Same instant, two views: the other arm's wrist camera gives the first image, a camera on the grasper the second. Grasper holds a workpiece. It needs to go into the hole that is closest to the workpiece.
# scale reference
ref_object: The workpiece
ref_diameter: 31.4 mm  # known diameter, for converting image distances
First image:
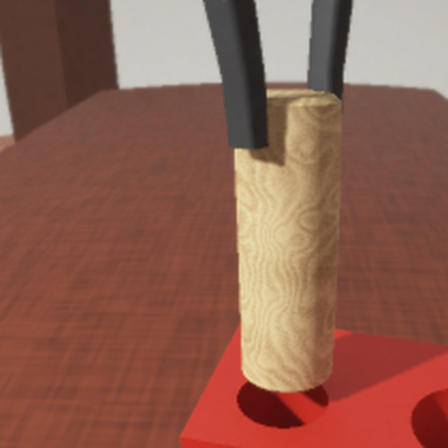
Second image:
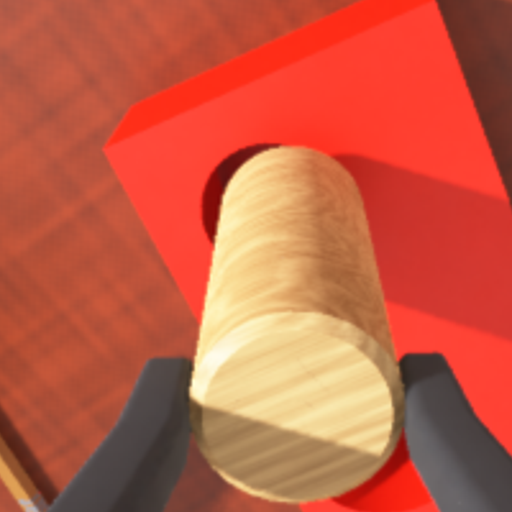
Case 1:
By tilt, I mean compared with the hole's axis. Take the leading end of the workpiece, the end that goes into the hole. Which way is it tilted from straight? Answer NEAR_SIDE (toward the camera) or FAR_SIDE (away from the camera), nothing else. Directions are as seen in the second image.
FAR_SIDE

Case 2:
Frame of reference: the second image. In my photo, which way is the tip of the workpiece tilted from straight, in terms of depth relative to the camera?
Away from the camera

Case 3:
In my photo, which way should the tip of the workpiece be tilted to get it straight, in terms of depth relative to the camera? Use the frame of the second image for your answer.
Toward the camera

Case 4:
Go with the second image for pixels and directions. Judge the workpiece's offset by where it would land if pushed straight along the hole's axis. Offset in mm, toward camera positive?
3.1 mm

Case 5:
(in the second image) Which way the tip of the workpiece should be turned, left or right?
It should be turned to the right.

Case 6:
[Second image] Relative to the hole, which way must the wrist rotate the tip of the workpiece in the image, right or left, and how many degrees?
Right, 3 degrees

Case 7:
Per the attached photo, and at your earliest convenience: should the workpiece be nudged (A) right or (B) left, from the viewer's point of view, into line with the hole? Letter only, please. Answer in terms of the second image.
B

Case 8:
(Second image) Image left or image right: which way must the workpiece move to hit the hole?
Image left
